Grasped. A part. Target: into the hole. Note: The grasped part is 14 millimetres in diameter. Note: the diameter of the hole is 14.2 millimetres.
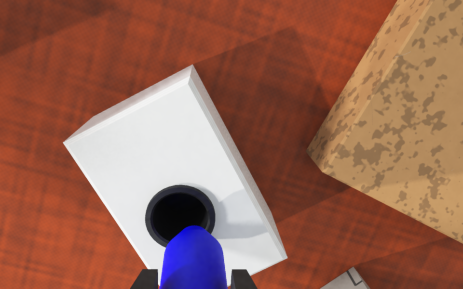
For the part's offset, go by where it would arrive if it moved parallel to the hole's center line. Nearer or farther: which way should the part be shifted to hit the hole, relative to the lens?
Nearer
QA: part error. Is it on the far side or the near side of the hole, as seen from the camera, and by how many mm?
Far side, 4 mm
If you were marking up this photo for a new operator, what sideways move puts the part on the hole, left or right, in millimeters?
Left, 4 mm
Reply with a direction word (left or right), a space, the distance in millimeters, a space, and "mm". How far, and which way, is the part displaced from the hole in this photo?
right 4 mm
